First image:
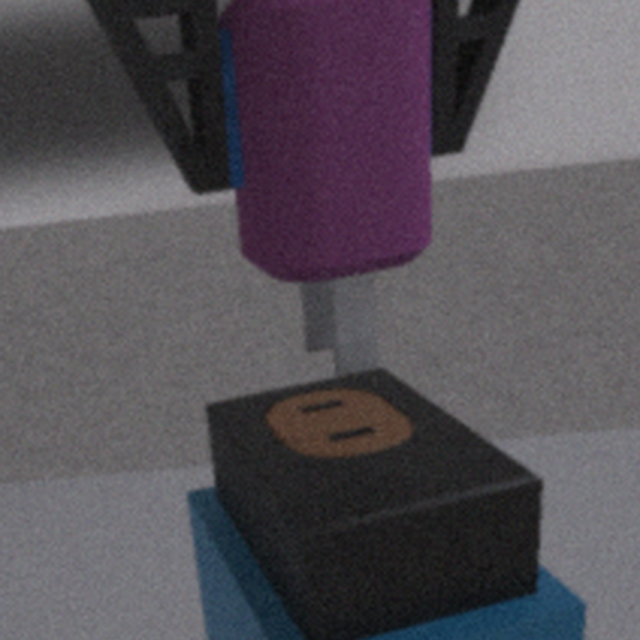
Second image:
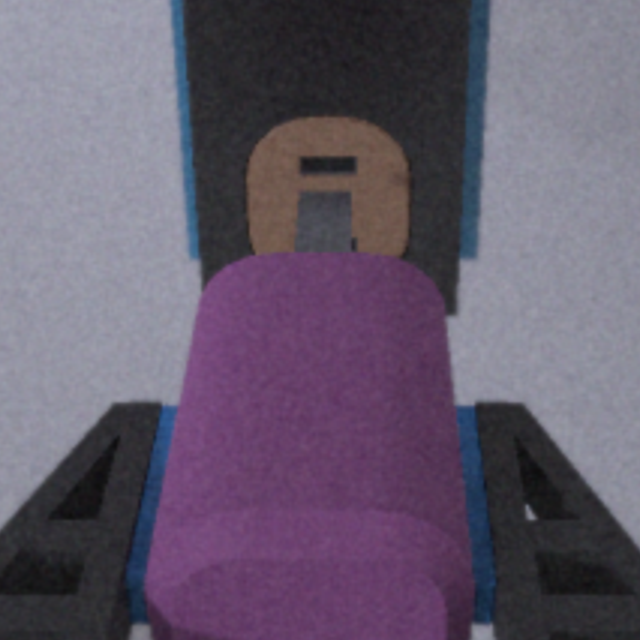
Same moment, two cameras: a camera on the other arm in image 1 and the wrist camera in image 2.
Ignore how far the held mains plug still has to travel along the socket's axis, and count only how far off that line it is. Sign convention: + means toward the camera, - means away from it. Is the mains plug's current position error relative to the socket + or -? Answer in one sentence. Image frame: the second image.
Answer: The error is +.
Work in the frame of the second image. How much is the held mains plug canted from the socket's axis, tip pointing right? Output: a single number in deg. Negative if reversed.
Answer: 0
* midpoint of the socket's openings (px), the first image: [335, 419]
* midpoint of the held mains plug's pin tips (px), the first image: [340, 360]
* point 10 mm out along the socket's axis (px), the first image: [332, 363]
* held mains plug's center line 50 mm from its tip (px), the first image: [321, 12]
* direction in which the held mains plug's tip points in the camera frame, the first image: [0.11, 0.90, 0.41]
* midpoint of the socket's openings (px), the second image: [328, 206]
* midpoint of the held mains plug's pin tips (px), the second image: [326, 239]
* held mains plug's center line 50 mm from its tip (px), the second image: [310, 603]
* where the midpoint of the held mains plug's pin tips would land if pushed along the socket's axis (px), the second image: [328, 186]
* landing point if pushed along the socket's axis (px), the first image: [343, 426]
